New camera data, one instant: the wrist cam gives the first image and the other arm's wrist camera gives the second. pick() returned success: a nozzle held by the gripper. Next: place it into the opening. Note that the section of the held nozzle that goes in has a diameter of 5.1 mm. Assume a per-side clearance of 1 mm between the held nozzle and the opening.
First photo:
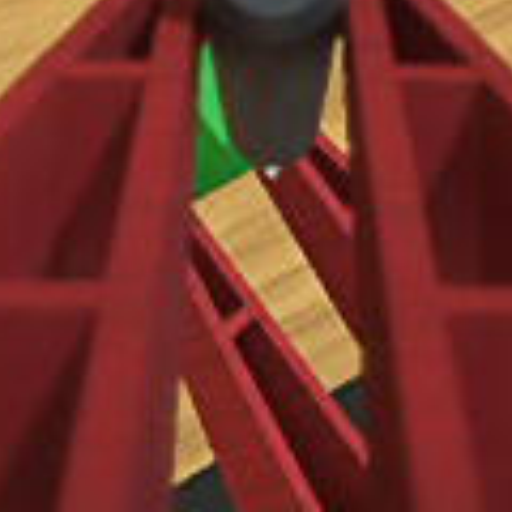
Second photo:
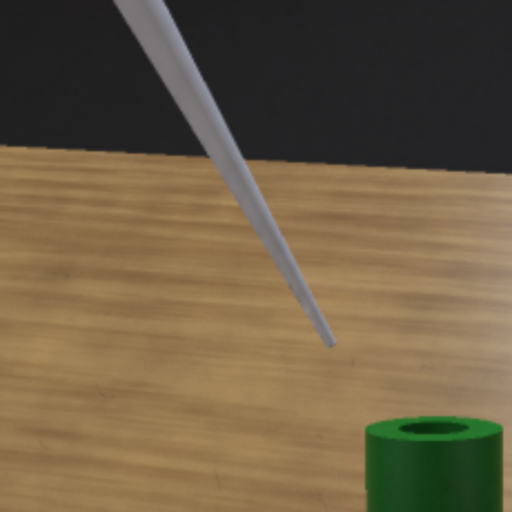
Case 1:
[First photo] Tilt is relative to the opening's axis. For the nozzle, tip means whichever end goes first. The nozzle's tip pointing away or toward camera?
away
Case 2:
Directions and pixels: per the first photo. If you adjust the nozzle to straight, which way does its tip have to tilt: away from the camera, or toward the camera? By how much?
Toward the camera, 30 degrees
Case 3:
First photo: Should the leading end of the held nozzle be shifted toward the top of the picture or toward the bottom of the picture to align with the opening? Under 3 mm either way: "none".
Up
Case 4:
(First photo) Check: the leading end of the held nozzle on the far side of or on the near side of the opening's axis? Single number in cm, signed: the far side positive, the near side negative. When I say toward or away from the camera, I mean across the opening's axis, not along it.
-0.8
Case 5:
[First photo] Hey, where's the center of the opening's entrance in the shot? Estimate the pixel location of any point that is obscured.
(253, 92)
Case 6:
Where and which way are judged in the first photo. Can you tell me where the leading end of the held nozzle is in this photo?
(271, 171)
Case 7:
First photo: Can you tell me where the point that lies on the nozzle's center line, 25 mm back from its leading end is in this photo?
(271, 148)
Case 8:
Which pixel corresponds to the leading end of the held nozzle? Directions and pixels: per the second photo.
(332, 346)
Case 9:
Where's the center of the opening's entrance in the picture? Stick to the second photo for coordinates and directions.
(433, 427)
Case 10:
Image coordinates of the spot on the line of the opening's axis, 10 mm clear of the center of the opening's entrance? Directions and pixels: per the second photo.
(432, 327)
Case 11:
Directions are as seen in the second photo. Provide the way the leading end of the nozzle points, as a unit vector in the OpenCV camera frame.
[0.49, 0.86, -0.10]
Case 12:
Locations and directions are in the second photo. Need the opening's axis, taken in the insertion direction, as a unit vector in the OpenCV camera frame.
[0.01, 1.00, 0.07]
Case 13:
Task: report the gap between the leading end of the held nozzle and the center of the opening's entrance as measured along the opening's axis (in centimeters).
0.9
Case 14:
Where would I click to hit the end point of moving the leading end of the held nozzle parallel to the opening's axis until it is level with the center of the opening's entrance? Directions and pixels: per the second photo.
(333, 440)
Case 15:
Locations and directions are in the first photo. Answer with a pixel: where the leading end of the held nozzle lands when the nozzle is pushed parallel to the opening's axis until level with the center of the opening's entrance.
(230, 194)
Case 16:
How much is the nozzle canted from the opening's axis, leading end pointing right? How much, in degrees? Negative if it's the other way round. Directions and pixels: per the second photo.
+29
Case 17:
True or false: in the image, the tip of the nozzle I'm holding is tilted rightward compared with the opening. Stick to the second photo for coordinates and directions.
True
